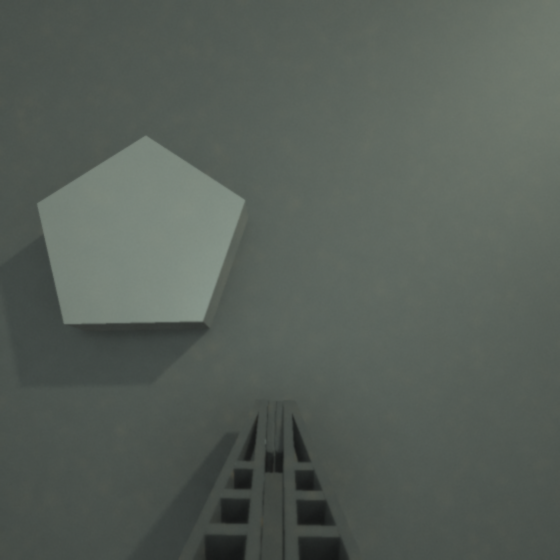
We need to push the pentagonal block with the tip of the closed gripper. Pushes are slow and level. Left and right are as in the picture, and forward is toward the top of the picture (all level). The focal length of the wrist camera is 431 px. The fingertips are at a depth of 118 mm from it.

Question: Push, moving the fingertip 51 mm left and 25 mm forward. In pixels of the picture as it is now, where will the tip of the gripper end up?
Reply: (98, 319)

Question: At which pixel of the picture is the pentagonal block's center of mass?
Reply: (146, 241)

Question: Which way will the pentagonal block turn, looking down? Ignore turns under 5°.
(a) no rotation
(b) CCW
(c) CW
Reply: c
